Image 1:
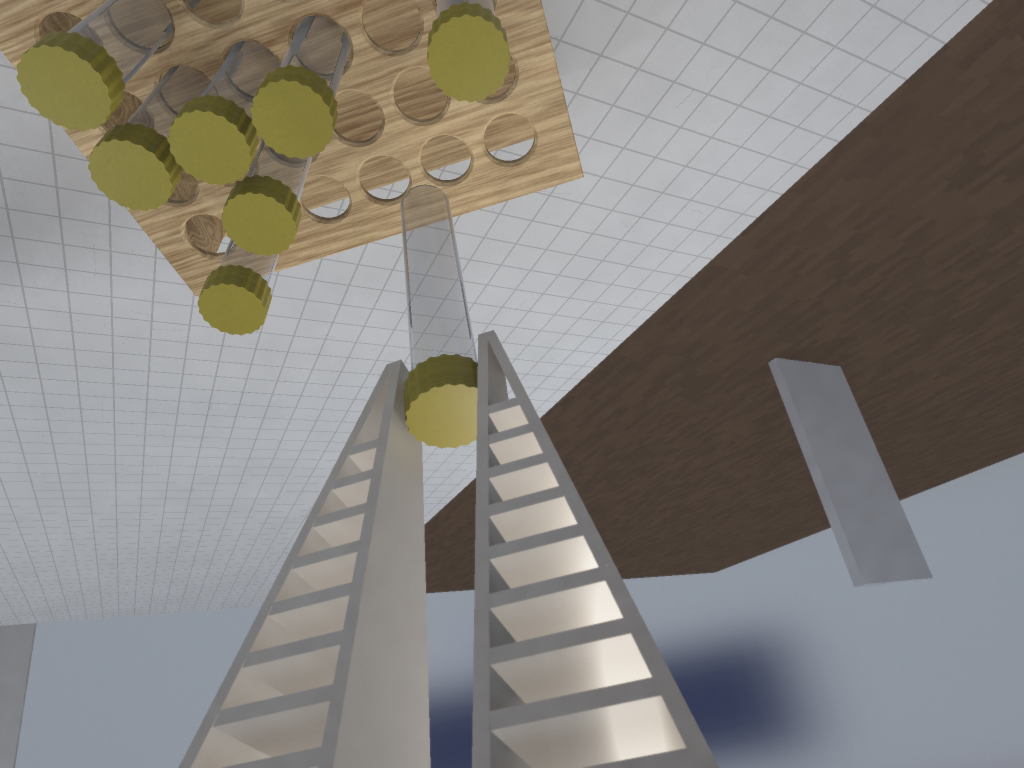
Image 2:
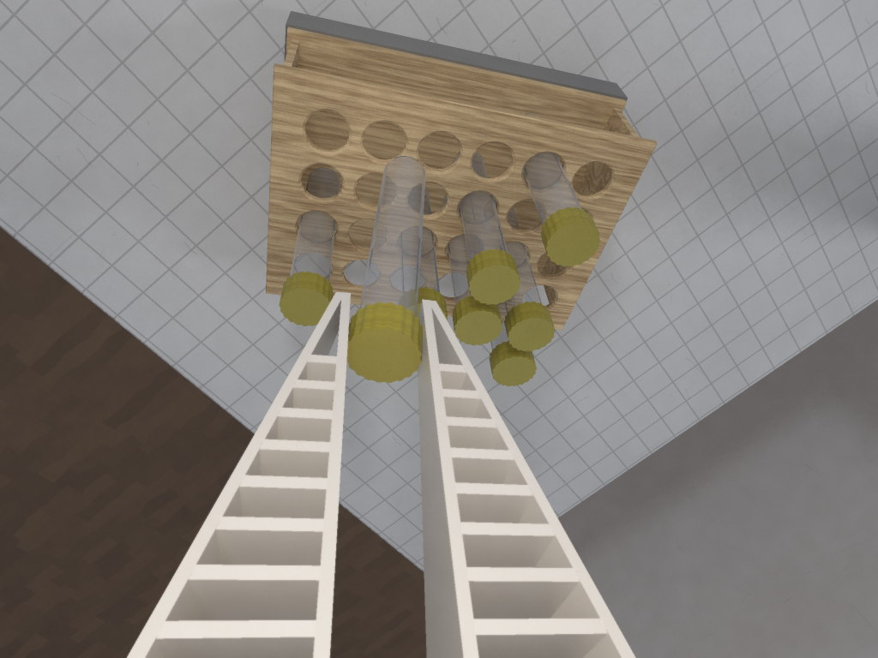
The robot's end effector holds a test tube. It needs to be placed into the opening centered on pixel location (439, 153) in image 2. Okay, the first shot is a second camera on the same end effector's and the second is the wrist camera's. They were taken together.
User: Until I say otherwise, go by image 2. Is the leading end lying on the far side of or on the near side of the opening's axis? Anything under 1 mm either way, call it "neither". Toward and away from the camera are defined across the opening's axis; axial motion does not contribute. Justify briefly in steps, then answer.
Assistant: Image 2: leading end at [404, 174], opening at [439, 153]
Image 1: leading end at [425, 206], opening at [384, 180]
Let g be the gap along the axis, d the offset away from image 2's camera, and s the offset to the right in image 2
s ≈ -13.9 mm
In image 2 it looks 5.2 mm out along the axis: 0.46 g + 0.89 d + 0.06 s = 5.2
In image 1 it looks 5.1 mm out along the axis: 0.47 g - 0.59 d + 0.66 s = 5.1
Solving: g = 23.6 mm, d = -5.4 mm
So: Near side

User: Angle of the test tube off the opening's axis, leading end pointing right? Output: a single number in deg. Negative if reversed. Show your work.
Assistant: Leading end at [404, 174]
50 mm back along its center line: [395, 255]
If it were straight, that would be at [409, 257]
The difference has a component of 13.9 px left
At about 3.37 px/mm, that's 13.9 / 3.37 = 4.1 mm
Its tail end leans asin(4.1 / 50) = 5° that way, so its leading end points right
So: 5

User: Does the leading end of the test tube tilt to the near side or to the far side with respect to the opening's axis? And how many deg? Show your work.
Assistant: If it were straight, the test tube would be seen about 29° from end-on
It's seen about 28° from end-on
Its tail end leans 29 - 28 = 1° to the near side, so its leading end points to the far side
So: Far side, 1°
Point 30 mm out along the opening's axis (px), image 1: [377, 228]
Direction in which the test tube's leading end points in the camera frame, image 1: [-0.15, -0.67, 0.73]
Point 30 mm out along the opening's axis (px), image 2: [445, 192]
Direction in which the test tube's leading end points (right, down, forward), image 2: [0.01, -0.68, 0.74]
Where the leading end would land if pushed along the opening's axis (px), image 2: [403, 144]
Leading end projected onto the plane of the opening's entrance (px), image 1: [426, 170]

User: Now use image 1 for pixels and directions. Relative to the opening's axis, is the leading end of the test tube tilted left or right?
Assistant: Left

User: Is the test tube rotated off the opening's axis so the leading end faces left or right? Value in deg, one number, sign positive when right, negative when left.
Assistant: -4
